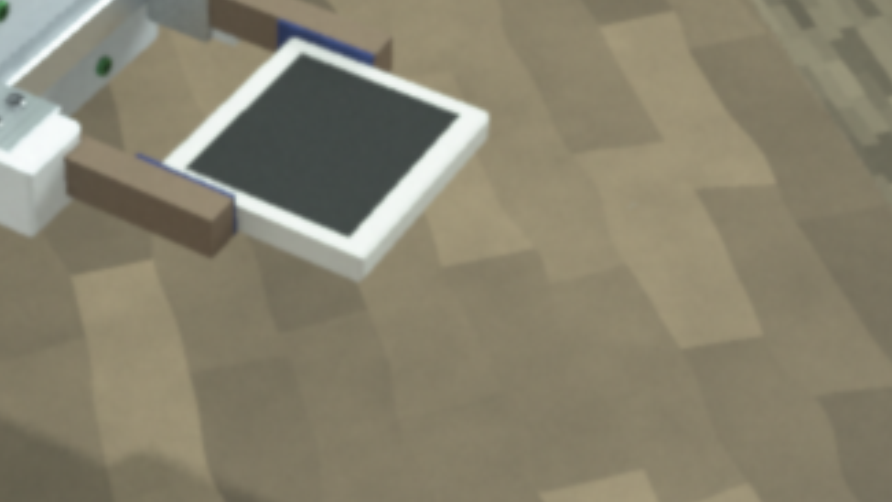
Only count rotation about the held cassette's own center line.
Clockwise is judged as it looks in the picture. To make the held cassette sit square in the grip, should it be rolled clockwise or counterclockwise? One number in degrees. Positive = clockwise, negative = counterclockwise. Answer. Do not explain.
0
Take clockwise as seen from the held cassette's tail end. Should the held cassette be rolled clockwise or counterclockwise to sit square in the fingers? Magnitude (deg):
0 degrees
